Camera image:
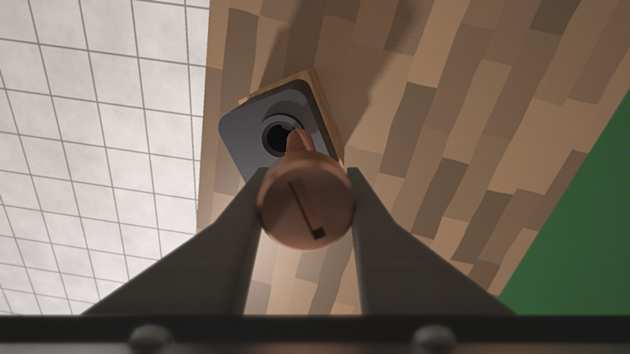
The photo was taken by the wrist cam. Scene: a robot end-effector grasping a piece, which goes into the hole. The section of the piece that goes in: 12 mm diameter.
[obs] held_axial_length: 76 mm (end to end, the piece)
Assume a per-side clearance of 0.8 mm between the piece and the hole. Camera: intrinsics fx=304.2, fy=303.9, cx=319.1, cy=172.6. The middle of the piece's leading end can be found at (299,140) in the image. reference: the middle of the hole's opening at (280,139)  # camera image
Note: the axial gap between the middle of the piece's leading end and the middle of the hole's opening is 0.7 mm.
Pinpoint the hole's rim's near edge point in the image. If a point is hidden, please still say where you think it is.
(285,126)
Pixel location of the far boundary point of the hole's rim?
(276,152)
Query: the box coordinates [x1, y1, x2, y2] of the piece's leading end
[287, 128, 312, 152]
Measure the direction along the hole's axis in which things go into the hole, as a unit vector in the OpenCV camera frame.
[0.00, -0.37, 0.93]
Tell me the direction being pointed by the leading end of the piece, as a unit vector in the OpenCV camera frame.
[-0.09, -0.31, 0.95]
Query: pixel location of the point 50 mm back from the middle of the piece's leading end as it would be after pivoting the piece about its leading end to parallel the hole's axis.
(289,184)
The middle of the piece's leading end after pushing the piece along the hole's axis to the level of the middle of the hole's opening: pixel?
(299,140)
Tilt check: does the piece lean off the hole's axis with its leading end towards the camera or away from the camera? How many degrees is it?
Away, 5°
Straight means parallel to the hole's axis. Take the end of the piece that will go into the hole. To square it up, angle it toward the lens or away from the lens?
Toward the lens
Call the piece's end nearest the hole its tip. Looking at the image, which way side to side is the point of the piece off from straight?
Left
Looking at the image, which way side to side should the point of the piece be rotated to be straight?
Right
